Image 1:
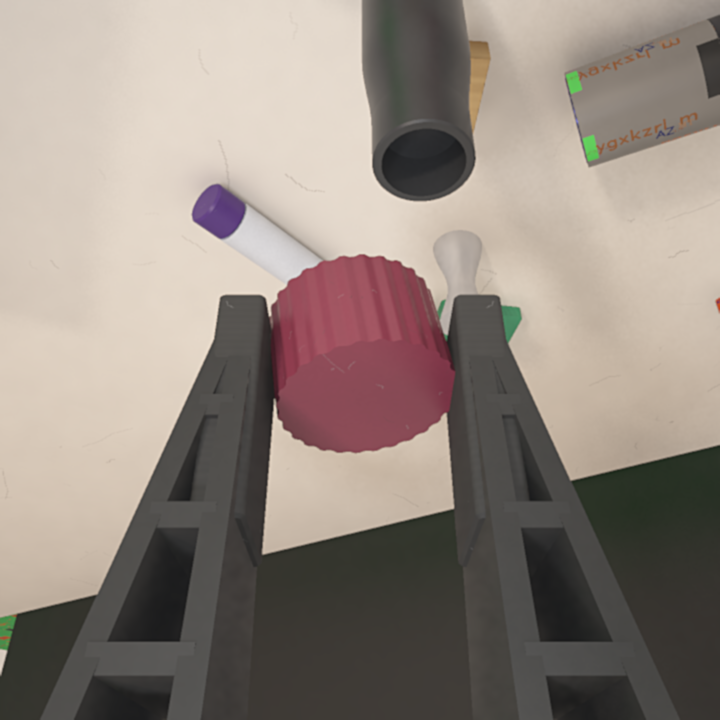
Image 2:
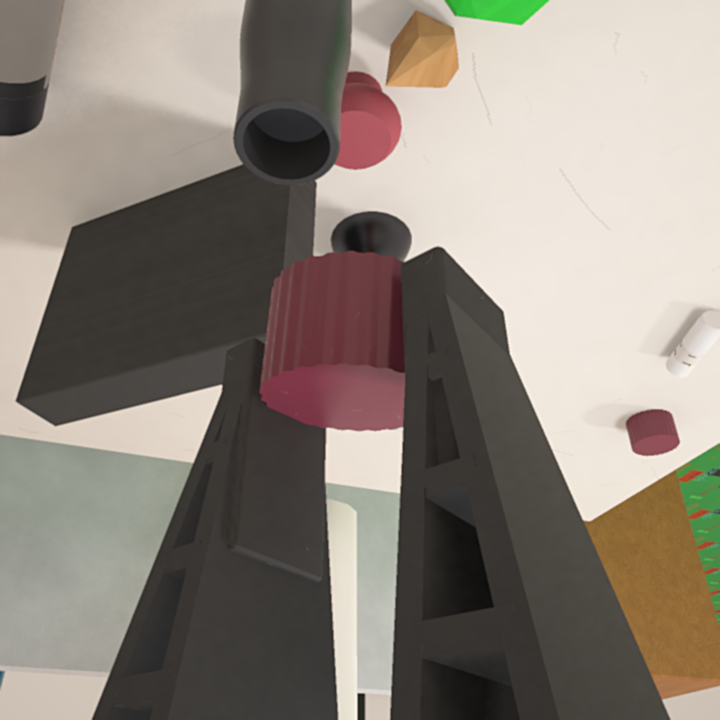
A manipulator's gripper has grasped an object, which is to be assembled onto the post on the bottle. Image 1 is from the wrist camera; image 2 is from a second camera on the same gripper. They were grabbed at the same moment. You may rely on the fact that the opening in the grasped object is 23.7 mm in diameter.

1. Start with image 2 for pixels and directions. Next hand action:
Swing the object's tail end 2 degrees to the right and 10 degrees toward the viewer, pivoting on its leading end. Shift the object 14.5 mm to the left and 6.5 mm away from the viewer. Then push it straight on.
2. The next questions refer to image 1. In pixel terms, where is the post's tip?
(423, 164)
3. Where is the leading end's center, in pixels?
(351, 318)
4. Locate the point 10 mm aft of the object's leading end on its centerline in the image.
(360, 361)
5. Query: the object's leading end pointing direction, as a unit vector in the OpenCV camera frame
[-0.15, -0.75, 0.64]
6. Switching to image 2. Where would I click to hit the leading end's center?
(358, 299)
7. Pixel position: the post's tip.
(286, 145)
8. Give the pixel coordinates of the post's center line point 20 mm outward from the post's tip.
(280, 213)
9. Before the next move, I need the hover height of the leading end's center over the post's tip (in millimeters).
45.7
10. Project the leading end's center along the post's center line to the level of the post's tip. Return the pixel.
(358, 124)
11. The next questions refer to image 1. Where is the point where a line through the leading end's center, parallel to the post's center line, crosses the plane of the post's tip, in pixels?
(353, 145)
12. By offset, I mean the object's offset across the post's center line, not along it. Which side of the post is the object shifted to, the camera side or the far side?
The camera side, 5.9 mm.
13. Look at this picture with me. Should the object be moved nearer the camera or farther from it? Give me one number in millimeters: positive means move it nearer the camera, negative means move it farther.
-5.9 mm
